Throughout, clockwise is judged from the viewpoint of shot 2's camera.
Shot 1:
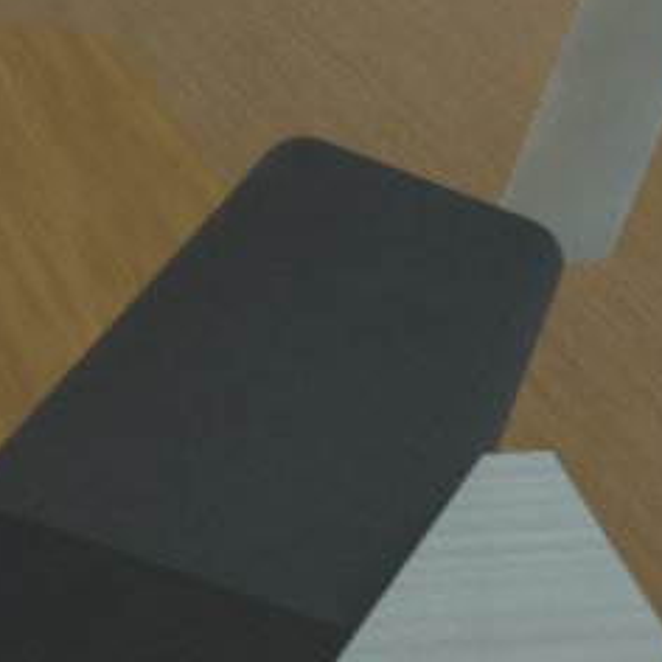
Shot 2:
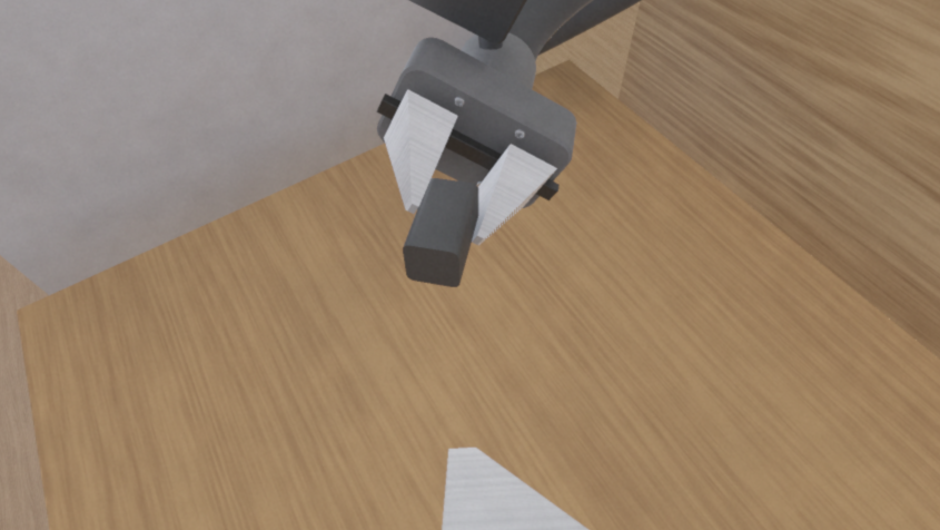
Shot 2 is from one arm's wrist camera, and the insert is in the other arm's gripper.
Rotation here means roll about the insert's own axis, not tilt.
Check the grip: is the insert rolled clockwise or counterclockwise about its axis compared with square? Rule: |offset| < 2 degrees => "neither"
counterclockwise
